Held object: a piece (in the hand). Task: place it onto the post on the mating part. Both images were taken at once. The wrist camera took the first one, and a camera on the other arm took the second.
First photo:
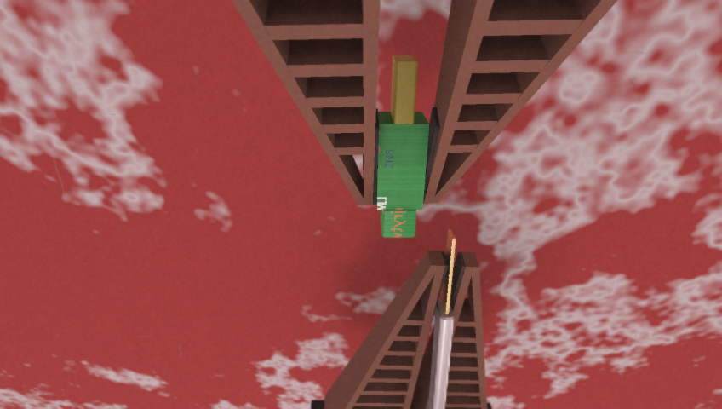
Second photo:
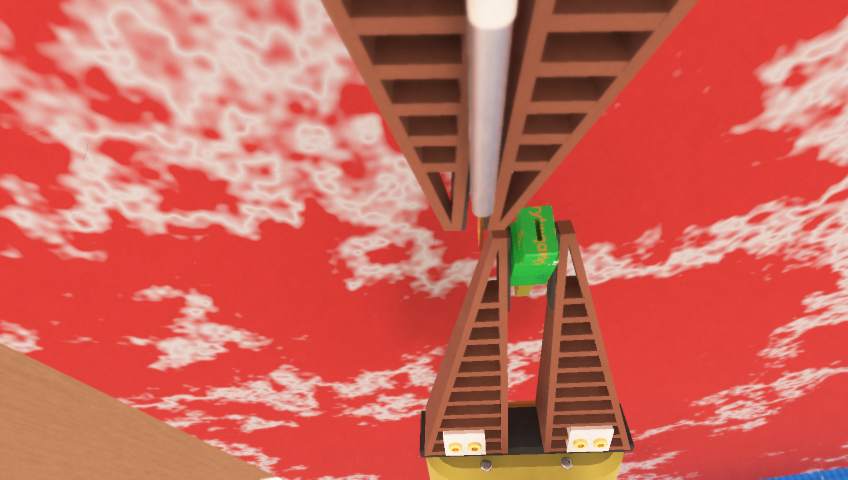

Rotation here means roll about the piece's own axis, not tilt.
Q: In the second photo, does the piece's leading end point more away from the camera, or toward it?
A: Toward
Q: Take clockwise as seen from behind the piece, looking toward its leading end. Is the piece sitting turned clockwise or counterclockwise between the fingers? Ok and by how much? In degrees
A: Clockwise, 1°
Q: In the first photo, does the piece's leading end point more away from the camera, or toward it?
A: Away
